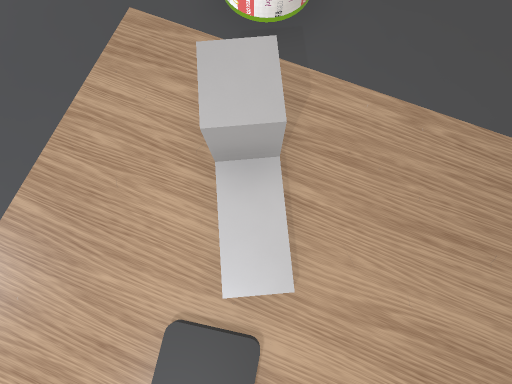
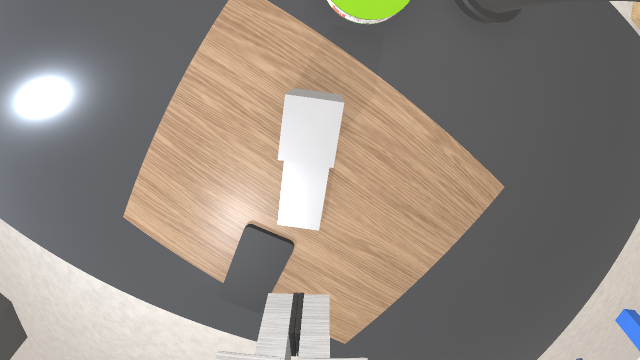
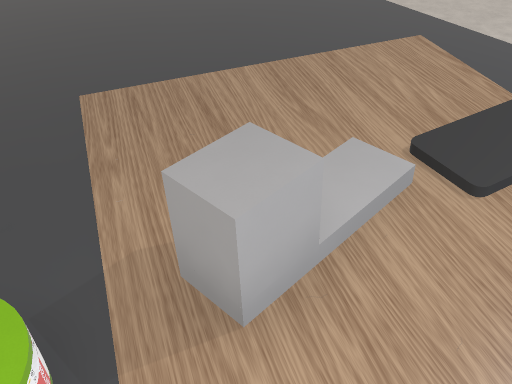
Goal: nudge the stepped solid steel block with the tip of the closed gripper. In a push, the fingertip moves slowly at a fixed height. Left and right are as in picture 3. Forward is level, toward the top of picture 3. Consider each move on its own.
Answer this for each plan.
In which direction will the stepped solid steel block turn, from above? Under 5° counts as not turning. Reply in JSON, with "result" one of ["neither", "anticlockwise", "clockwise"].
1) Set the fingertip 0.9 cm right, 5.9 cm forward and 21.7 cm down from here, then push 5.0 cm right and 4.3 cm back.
{"result": "clockwise"}
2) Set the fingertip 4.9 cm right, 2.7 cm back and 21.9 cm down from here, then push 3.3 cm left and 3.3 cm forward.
{"result": "anticlockwise"}
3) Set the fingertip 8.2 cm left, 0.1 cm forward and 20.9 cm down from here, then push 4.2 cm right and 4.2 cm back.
{"result": "anticlockwise"}
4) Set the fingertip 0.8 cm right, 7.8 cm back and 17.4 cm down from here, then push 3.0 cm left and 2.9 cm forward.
{"result": "clockwise"}
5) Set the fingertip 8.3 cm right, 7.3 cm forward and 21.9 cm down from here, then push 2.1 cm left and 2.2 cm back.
{"result": "neither"}
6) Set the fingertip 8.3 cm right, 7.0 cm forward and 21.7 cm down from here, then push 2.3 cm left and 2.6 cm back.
{"result": "neither"}
